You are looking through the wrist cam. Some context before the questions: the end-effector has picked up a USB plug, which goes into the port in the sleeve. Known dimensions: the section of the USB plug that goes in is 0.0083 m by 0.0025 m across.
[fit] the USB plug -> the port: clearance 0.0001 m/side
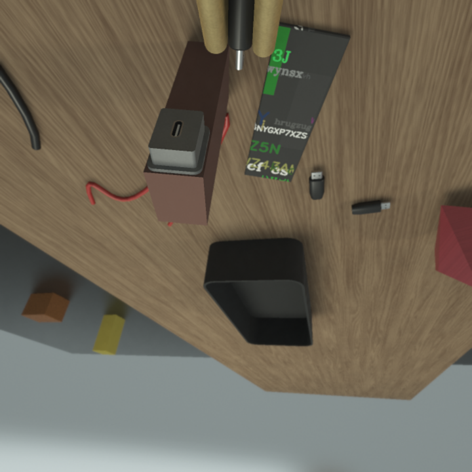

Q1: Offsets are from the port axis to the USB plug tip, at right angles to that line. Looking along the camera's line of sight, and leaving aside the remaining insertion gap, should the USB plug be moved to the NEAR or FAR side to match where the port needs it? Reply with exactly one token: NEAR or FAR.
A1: NEAR
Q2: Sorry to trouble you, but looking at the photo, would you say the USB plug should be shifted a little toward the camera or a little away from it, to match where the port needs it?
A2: toward
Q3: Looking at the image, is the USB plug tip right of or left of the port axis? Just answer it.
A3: right
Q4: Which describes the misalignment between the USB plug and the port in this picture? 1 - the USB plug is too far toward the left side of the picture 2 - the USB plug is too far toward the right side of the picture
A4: 2
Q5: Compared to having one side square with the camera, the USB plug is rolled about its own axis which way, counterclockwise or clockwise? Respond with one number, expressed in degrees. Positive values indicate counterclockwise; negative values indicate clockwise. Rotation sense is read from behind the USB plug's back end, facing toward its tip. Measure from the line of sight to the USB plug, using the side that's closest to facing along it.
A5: -3
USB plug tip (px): [239, 63]
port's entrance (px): [177, 128]
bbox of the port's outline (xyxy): [171, 121, 182, 136]
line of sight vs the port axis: 52°
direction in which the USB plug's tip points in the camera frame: [-0.03, 0.53, 0.84]
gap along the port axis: 19 mm
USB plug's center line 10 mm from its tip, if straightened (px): [241, 31]
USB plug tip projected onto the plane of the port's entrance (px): [237, 111]
